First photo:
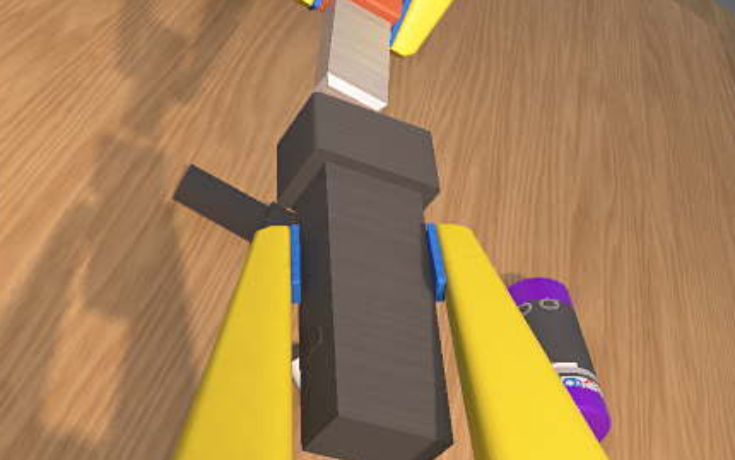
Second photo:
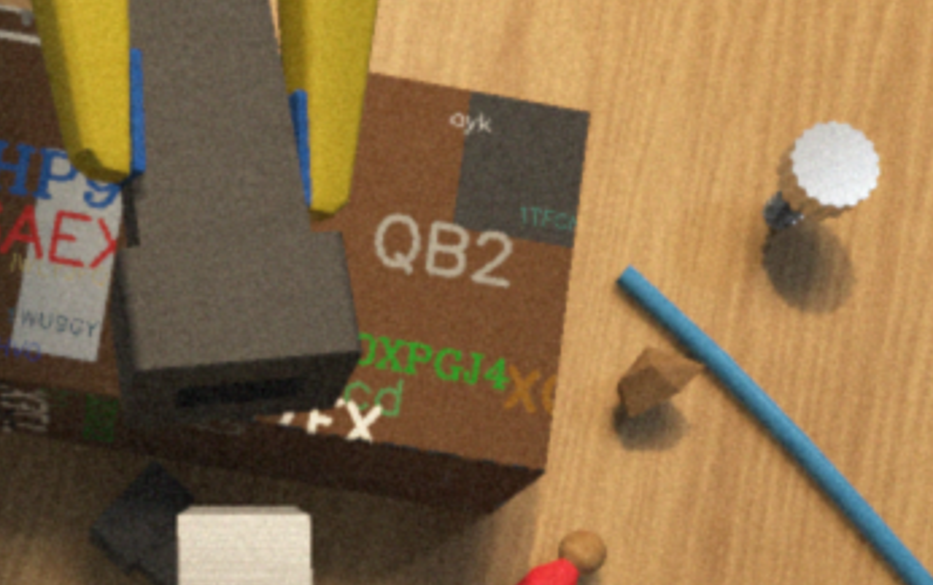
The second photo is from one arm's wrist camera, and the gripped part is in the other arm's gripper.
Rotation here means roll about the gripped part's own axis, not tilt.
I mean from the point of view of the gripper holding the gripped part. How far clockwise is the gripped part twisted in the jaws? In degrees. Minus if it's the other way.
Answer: 27
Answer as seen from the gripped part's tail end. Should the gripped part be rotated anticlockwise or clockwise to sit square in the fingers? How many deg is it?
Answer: Anticlockwise, 27°
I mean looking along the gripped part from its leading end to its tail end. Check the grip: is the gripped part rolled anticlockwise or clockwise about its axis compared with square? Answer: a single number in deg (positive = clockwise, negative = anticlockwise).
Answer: -27
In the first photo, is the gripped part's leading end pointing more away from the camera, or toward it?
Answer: Away
